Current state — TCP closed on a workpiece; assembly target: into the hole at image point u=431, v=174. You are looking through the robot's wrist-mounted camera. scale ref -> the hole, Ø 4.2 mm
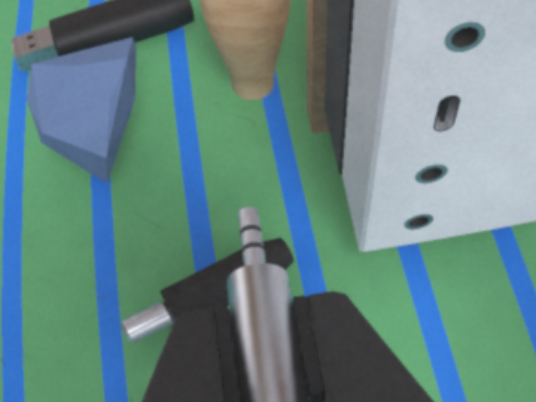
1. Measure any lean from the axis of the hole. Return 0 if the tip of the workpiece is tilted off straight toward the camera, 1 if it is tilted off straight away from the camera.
1
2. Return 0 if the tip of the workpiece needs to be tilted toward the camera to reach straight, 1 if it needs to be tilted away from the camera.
0
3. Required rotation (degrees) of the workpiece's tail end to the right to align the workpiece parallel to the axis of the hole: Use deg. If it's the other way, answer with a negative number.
-0.8
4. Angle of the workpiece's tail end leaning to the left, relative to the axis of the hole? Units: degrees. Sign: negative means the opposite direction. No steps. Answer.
-0.8
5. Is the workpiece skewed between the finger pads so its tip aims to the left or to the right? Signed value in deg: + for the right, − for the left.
0.2
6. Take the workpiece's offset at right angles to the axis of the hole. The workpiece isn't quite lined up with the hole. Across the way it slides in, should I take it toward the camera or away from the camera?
away
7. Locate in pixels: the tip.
(247, 210)
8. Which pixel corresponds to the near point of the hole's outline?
(431, 167)
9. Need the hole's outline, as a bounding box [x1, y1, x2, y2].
[420, 167, 442, 180]
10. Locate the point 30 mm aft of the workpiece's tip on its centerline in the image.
(270, 370)
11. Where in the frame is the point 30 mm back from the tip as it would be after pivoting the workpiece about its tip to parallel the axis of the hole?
(272, 378)
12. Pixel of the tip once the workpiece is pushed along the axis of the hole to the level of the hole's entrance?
(245, 194)
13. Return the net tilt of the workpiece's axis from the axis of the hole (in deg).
7.1°
